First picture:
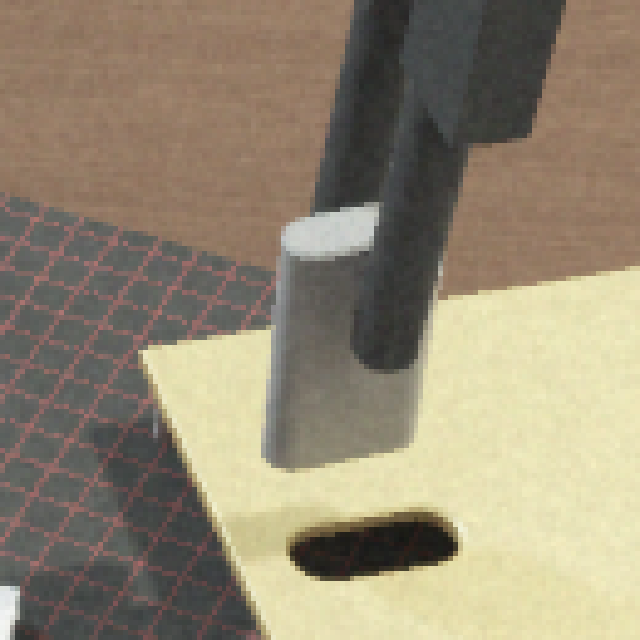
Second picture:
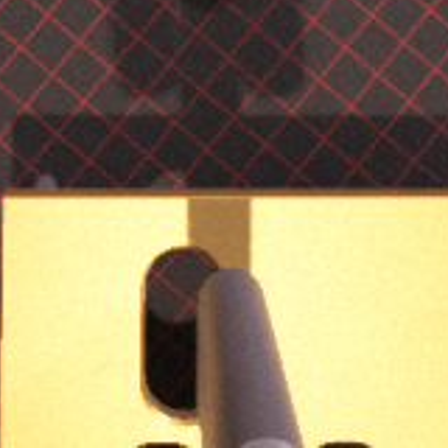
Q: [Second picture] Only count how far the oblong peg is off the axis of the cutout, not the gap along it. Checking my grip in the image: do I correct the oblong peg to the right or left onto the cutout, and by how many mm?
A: Left, 8.4 mm

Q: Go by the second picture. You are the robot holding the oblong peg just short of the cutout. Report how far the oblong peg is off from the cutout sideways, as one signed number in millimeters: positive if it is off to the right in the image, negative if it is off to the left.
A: +8.4 mm

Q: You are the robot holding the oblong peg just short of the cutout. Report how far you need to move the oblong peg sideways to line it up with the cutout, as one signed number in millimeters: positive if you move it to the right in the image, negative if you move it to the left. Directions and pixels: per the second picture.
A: -8.4 mm

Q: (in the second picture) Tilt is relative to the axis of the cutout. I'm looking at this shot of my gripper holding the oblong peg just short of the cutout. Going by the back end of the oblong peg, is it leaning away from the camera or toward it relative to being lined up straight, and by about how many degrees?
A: Toward the camera, 2.7°

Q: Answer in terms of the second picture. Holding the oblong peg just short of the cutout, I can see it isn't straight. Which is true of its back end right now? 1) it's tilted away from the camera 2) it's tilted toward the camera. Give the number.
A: 2

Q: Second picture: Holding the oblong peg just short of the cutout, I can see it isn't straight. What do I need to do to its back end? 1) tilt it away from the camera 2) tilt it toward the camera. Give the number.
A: 1

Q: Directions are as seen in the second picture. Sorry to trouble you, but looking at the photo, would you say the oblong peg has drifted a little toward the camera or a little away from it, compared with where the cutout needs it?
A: toward
